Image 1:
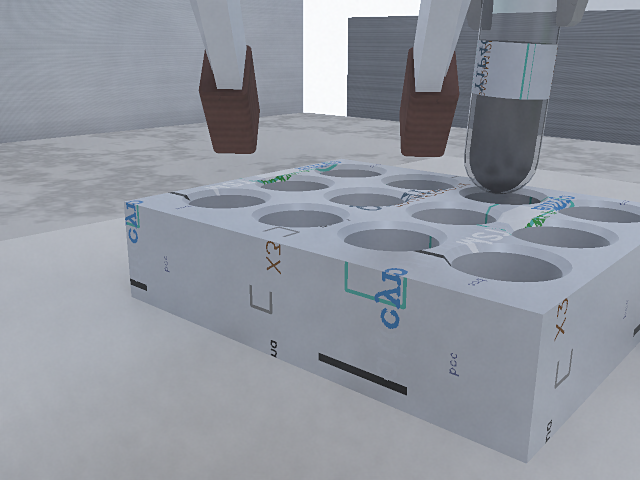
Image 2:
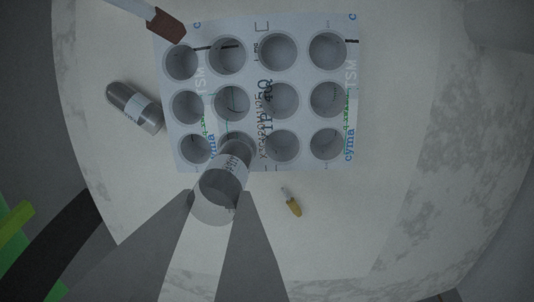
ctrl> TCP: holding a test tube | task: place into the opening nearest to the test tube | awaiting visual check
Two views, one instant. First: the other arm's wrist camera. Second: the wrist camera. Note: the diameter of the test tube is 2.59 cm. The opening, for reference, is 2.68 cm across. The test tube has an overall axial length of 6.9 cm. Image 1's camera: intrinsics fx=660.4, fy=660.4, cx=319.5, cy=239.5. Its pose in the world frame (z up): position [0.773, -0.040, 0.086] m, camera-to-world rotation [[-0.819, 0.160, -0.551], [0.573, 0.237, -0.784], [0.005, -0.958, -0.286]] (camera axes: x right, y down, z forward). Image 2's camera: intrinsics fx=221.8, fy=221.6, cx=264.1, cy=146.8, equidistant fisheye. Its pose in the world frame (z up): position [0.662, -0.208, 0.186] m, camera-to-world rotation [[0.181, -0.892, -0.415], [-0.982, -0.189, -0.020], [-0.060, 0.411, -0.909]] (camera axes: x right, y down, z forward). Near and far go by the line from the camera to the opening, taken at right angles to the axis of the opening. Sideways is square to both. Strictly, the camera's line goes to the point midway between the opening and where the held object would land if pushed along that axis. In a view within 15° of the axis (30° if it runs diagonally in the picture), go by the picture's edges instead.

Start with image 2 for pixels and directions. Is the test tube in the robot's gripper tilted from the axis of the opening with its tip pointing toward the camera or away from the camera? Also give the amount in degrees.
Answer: 2 degrees toward
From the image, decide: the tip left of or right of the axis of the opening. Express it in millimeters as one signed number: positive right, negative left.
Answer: 2.5
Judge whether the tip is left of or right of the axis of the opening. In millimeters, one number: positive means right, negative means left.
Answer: 2.5
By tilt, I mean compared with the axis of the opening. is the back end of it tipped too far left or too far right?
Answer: left
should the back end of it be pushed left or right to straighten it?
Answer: right
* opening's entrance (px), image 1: (502, 194)
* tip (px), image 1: (496, 192)
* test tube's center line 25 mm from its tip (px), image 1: (505, 123)
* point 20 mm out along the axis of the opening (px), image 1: (507, 138)
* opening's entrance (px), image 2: (236, 149)
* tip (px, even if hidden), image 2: (240, 149)
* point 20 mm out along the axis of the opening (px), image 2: (231, 161)
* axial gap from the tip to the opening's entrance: 0.3 mm
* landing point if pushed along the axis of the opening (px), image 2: (240, 149)
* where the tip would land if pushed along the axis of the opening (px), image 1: (495, 193)
